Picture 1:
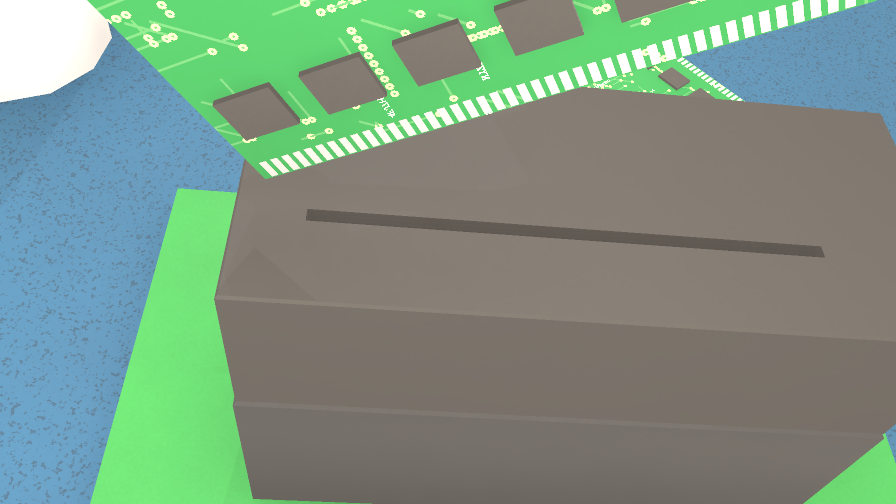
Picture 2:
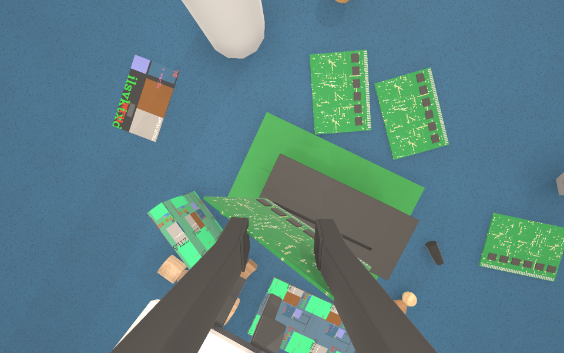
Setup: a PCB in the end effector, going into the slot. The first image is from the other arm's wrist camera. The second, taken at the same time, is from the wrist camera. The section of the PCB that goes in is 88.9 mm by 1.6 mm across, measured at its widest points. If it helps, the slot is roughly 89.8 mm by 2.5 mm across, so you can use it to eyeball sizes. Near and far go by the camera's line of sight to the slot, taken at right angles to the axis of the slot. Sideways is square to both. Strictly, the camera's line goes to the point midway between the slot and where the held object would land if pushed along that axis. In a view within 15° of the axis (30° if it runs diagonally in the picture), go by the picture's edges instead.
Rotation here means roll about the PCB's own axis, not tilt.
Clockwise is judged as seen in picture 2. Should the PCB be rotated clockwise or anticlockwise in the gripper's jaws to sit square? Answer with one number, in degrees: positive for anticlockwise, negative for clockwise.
28
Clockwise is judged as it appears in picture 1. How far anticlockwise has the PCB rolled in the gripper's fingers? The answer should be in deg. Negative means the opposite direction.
-28
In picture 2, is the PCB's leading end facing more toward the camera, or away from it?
Away
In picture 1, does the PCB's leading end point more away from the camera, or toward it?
Away
